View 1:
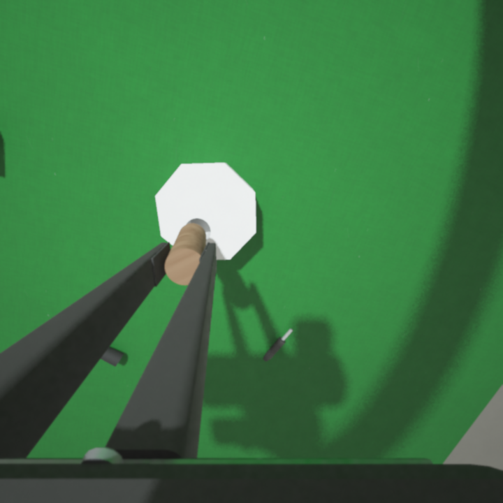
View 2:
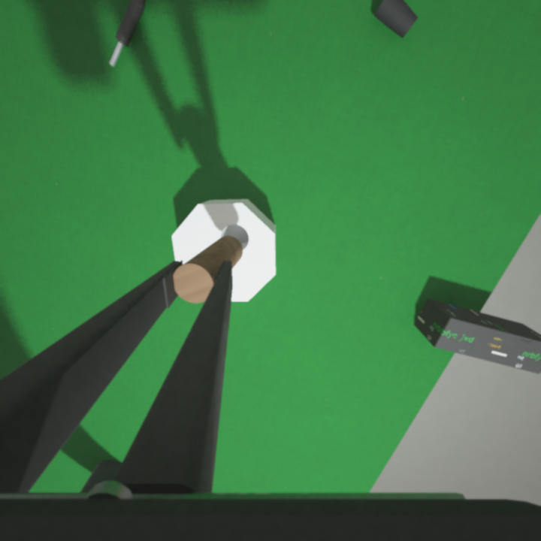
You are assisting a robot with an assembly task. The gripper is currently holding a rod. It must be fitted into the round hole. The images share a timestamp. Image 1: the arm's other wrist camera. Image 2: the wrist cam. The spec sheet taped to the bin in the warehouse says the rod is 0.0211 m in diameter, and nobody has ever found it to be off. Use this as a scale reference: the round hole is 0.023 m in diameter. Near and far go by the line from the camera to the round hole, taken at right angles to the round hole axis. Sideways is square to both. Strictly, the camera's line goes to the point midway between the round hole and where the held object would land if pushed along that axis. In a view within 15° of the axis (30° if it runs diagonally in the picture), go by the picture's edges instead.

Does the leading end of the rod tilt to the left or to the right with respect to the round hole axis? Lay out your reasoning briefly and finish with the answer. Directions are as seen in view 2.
Leading end at [228, 250]
50 mm back along its center line: [203, 273]
If it were straight, that would be at [212, 273]
The difference has a component of 9.5 px to the left
At about 1.82 px/mm, that's 9.5 / 1.82 = 5.2 mm
Its back end leans asin(5.2 / 50) = 6° that way, so its leading end points to the right
Answer: right
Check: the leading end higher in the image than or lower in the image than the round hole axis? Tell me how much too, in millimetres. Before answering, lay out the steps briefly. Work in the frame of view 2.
Leading end at [228, 250], round hole at [234, 238]
Gap along the axis ≈ 27.3 mm
Pushed straight in, it lands at [234, 241]
Its miss has a component of 2.9 px toward the bottom of the picture
Scale that way ≈ 1.22 px/mm
Offset = 2.9 / 1.22 = 2.4 mm
Answer: 2.4 mm lower
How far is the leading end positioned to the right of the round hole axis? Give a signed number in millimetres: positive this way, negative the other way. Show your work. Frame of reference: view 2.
Leading end at [228, 250], round hole at [234, 238]
Gap along the axis ≈ 27.3 mm
Pushed straight in, it lands at [234, 241]
Its miss has a component of 0.3 px to the left
Scale that way ≈ 1.23 px/mm
Offset = 0.3 / 1.23 = 0.2 mm
Answer: -0.2
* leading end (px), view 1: [192, 236]
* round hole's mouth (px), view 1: [197, 230]
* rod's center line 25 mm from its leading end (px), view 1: [190, 245]
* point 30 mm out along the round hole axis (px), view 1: [191, 240]
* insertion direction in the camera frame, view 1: [-0.04, -0.32, 0.94]
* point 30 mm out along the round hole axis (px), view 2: [228, 247]
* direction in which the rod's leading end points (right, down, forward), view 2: [0.14, -0.33, 0.93]
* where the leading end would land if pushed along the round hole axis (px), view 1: [197, 228]
